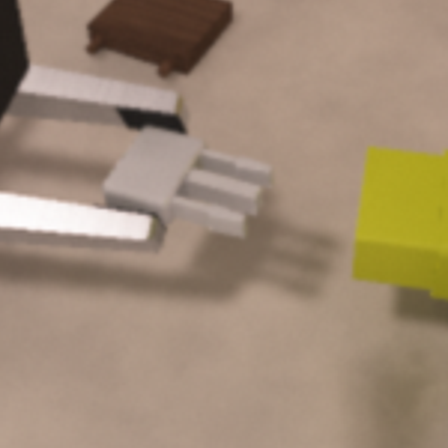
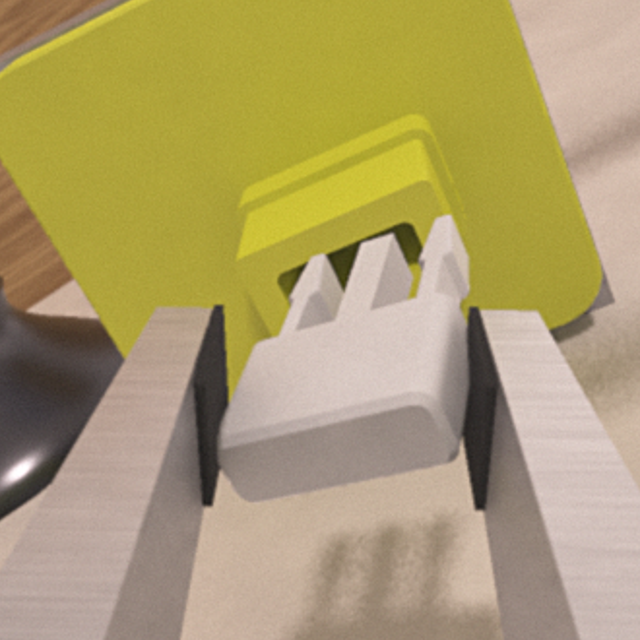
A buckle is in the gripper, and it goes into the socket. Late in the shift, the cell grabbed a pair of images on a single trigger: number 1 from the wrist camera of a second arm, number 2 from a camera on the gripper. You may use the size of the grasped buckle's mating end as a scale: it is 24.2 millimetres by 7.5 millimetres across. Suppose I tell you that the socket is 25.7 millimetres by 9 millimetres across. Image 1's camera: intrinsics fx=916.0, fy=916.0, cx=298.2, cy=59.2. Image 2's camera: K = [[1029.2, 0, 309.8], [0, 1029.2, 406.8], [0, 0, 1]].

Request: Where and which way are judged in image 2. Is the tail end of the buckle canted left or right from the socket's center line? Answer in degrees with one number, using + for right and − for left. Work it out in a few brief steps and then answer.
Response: Tip at [387, 258]
30 mm back along its center line: [350, 384]
If it were straight, that would be at [395, 357]
The difference has a component of 45.9 px left
At about 8.41 px/mm, that's 45.9 / 8.41 = 5.5 mm
Its tail end leans asin(5.5 / 30) = 11° that way, so its tip points right
Answer: -11
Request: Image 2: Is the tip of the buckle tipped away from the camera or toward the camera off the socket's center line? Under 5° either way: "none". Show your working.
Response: Tip at [387, 258]
30 mm back along its center line: [350, 384]
If it were straight, that would be at [395, 357]
The difference has a component of 28.1 px away from the camera
At about 7.36 px/mm, that's 28.1 / 7.36 = 3.8 mm
Its tail end leans asin(3.8 / 30) = 7° that way, so its tip points toward the camera
Answer: toward
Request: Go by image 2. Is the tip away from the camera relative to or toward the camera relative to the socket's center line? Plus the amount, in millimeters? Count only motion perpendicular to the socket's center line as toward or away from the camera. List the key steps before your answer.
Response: Image 2: tip at [387, 258], socket at [351, 270]
Image 1: tip at [259, 201], socket at [359, 210]
Let g be the gap along the axis, d the offset away from image 2's camera, and s the offset to the right in image 2
s ≈ 5.8 mm
In image 2 it looks -1.6 mm out along the axis: 0.39 g + 0.92 d - 0.04 s = -1.6
In image 1 it looks 28.7 mm out along the axis: 1.0 g - 0.02 d + 0.01 s = 28.7
Solving: g = 28.4 mm, d = -13.5 mm
Answer: toward, 13.5 mm
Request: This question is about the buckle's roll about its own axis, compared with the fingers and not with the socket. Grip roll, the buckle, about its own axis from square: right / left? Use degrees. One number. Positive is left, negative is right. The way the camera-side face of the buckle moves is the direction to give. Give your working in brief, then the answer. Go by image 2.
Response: Across its tip, its midline runs from [320, 279] to [459, 237]
Square in the fingers, that would run from [313, 251] to [464, 266]
So it's rolled about 25° left
Answer: 25
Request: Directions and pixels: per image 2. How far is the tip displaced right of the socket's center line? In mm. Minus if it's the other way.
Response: 5.8
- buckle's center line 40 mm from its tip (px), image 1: [136, 167]
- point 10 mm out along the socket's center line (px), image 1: [326, 206]
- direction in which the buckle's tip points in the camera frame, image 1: [0.93, 0.21, -0.30]
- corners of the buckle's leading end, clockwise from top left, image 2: [309, 257], [450, 214], [469, 259], [330, 299]
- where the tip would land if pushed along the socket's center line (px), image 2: [382, 192]
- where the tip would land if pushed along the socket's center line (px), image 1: [358, 214]
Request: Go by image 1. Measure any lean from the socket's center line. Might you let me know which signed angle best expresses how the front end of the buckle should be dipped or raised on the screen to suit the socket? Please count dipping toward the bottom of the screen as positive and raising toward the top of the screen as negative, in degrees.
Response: -8°
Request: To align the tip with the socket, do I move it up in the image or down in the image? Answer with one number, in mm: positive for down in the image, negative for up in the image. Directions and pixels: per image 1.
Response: -1.1
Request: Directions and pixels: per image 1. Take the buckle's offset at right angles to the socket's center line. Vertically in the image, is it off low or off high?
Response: Low
